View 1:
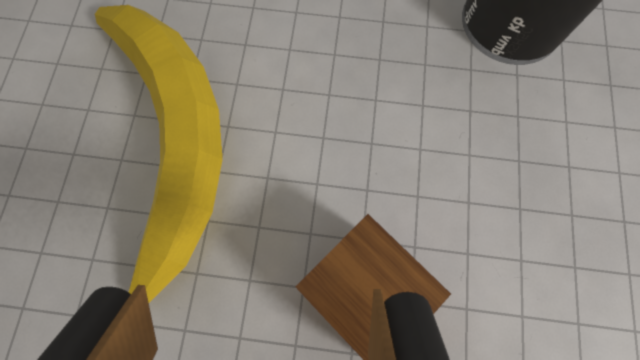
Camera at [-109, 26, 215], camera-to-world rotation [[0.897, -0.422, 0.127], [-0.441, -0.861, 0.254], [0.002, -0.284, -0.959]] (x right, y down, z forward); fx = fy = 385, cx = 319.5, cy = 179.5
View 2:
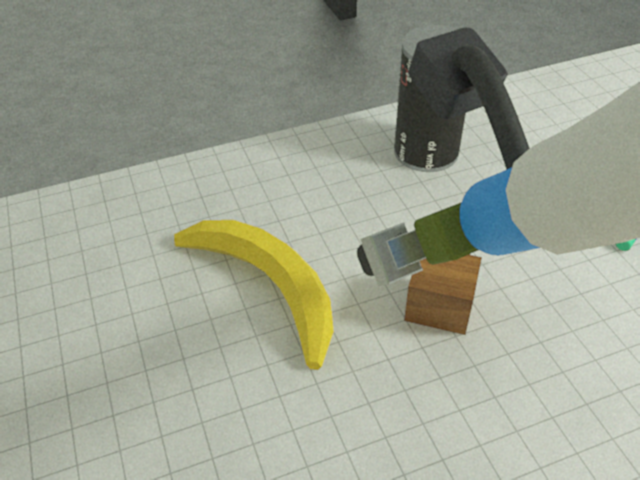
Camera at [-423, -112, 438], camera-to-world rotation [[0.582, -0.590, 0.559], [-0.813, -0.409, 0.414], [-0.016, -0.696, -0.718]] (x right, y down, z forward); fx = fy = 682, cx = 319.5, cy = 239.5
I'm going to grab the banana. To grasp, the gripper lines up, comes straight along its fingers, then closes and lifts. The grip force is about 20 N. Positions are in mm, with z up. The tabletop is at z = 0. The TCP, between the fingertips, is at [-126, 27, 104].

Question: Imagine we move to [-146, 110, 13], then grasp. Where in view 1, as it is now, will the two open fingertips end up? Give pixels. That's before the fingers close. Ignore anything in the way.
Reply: [135, 179] and [243, 180]

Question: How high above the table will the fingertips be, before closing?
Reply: 13 mm

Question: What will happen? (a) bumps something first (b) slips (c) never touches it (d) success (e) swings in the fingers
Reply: d
